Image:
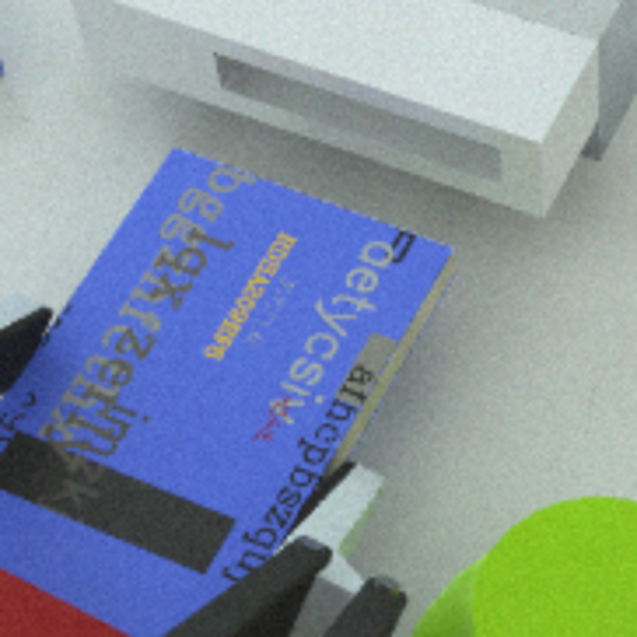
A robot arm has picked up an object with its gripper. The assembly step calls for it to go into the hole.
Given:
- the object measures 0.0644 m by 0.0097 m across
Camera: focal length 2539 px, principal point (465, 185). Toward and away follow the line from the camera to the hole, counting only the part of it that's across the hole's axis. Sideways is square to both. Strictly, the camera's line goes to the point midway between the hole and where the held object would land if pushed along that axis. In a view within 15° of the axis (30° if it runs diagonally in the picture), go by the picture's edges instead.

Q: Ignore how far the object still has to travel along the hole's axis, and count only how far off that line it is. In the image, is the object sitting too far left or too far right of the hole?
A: Right
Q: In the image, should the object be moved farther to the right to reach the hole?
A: No
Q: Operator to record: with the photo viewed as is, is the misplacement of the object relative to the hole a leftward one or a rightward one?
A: Rightward
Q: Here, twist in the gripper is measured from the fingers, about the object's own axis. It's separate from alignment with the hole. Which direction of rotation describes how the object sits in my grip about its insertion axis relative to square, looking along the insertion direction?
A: Counterclockwise
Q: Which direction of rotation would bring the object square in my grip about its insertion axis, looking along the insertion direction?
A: Clockwise
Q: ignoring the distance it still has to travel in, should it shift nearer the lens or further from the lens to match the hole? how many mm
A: nearer the lens, 4.8 mm
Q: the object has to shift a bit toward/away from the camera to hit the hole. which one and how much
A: toward, 4.8 mm
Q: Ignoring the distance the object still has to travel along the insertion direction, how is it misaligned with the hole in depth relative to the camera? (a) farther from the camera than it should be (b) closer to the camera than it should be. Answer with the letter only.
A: a
